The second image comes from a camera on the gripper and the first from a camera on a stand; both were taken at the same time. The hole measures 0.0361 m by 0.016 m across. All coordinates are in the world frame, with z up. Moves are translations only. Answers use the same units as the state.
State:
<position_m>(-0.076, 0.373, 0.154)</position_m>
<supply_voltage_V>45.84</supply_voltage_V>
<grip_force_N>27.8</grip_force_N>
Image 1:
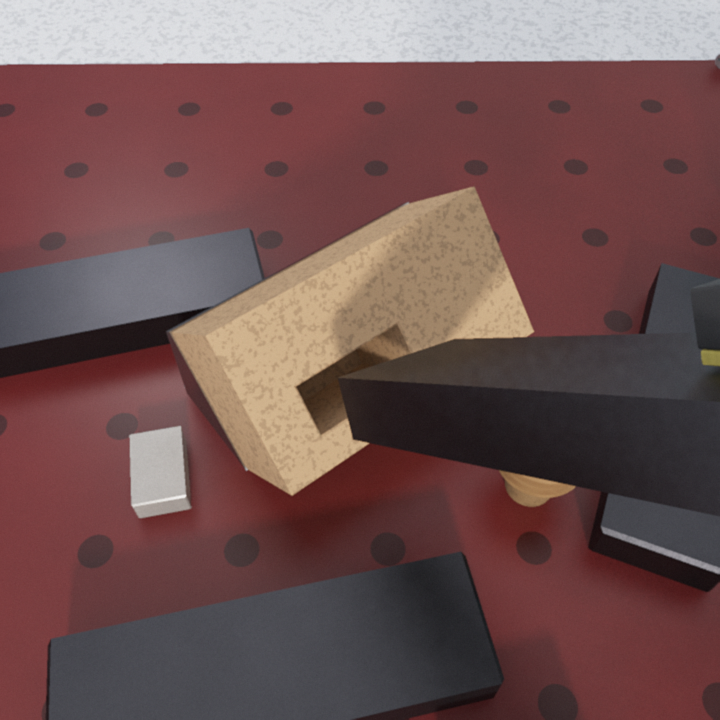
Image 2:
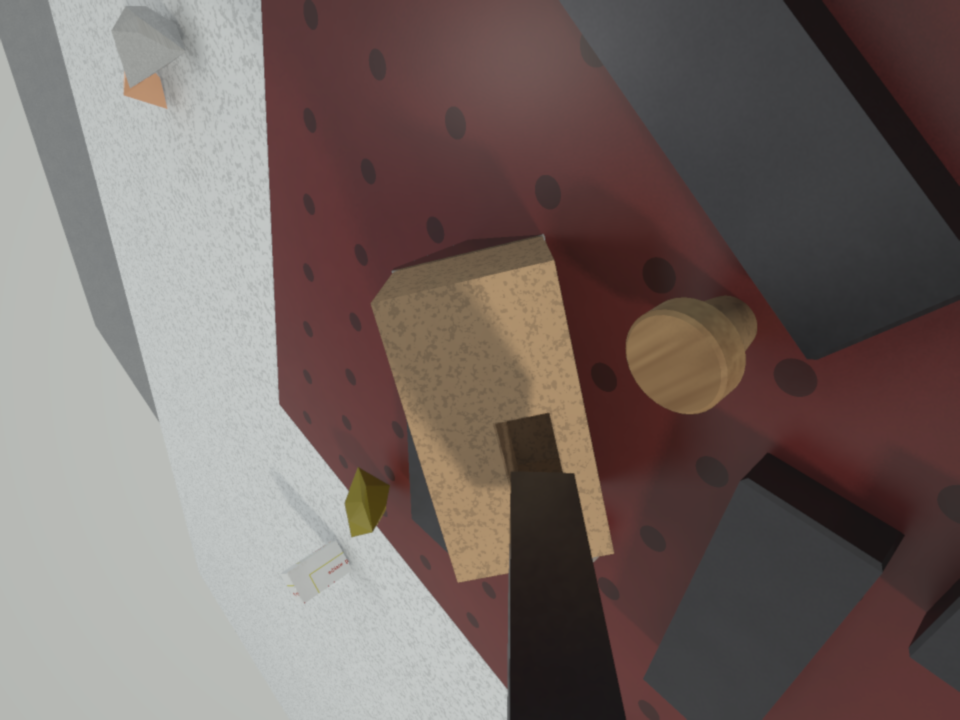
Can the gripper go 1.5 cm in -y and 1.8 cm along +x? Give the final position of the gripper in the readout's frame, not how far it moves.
(-0.058, 0.358, 0.154)
